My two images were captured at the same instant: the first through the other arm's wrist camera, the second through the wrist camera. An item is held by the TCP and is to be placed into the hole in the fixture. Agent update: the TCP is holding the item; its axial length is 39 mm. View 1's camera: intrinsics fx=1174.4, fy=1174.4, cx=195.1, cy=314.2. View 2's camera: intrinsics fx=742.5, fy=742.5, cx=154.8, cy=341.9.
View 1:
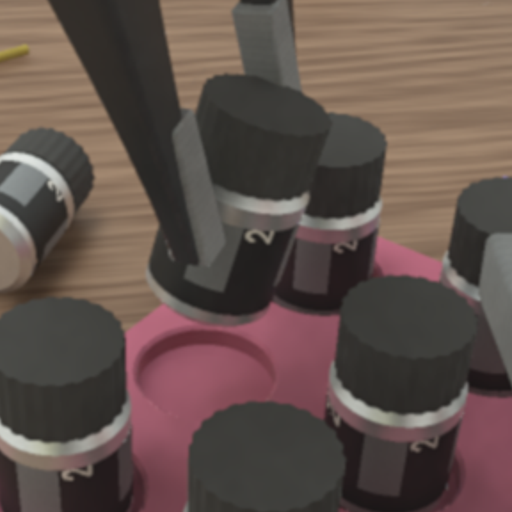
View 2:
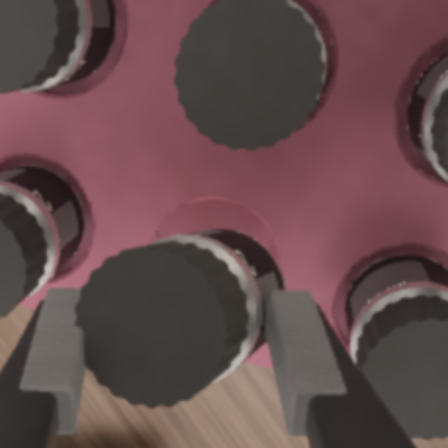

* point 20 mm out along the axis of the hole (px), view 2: (201, 295)
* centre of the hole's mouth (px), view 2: (212, 265)
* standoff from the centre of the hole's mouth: 22 mm
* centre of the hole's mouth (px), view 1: (206, 370)
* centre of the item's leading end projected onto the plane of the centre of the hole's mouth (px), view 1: (202, 386)

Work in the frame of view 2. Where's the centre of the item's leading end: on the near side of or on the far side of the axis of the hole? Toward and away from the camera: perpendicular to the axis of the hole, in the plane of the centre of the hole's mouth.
near side
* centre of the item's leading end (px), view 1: (205, 295)
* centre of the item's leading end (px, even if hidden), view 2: (225, 292)

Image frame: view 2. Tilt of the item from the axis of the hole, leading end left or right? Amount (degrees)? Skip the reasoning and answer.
13° right

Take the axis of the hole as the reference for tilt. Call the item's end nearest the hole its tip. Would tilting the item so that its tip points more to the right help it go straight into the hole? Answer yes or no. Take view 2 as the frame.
no

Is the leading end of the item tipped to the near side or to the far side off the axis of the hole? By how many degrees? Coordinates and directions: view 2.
7° to the far side

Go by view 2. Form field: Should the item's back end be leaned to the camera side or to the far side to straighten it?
The back end should be leaned 7° to the far side.
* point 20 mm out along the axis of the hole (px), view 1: (208, 288)
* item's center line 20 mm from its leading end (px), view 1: (236, 200)
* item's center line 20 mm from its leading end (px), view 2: (190, 308)

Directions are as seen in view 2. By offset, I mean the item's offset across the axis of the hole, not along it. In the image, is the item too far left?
No

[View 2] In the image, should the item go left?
Yes
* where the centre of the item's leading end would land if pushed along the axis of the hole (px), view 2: (235, 258)
